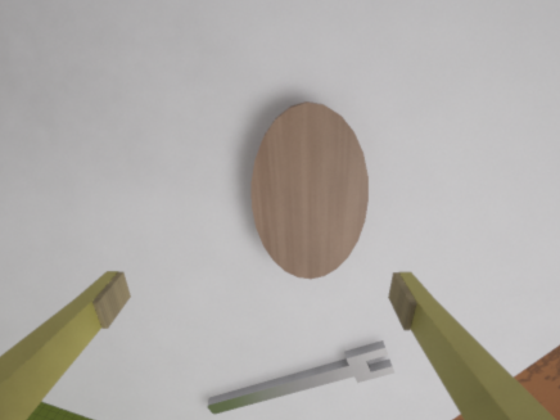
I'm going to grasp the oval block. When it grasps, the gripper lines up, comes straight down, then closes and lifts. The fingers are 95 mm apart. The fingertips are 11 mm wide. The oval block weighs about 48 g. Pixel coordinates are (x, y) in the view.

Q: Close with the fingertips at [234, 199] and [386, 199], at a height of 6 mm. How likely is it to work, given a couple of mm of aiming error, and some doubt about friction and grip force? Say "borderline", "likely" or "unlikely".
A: likely
